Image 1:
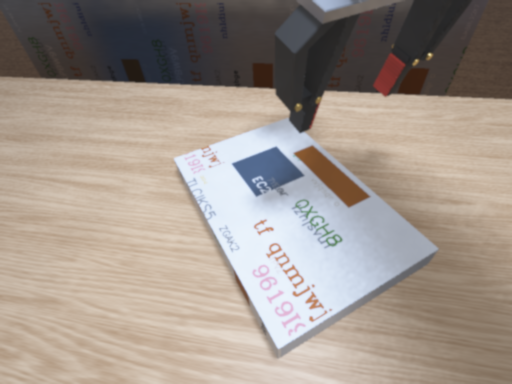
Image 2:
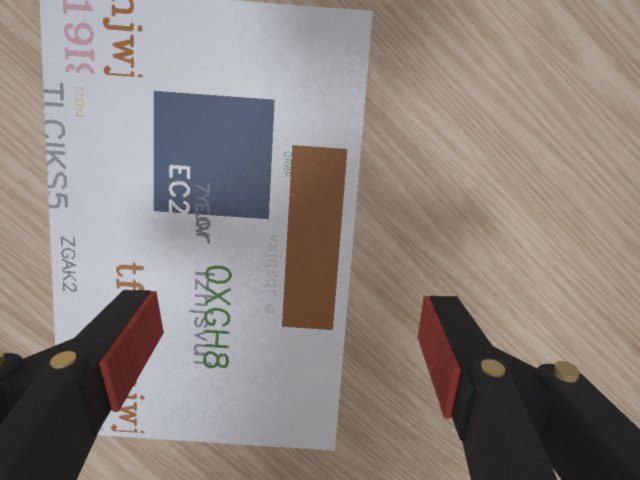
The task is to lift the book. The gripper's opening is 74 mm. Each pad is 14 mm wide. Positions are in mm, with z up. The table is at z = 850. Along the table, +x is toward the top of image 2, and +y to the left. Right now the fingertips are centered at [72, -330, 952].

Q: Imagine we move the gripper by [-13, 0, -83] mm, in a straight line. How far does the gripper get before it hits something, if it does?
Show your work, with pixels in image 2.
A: Path of the gripper's tip: [290, 314] to [303, 279]
Height above the table: 102 mm to 18 mm
After 78 mm, a finger hits the book at [222, 292].
Answer: About 78 mm
